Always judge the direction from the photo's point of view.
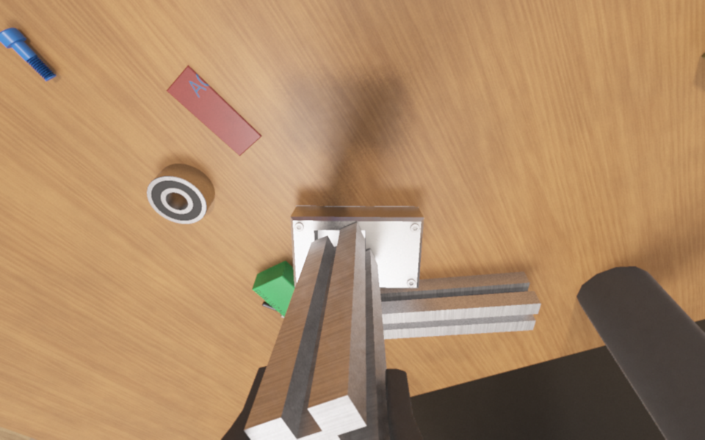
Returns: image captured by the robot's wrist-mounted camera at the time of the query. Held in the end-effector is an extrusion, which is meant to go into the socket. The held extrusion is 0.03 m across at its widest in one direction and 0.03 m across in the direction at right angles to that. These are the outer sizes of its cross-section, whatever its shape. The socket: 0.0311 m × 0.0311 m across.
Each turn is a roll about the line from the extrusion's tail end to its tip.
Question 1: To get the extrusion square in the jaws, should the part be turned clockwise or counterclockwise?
clockwise
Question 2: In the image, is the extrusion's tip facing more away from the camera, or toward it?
away
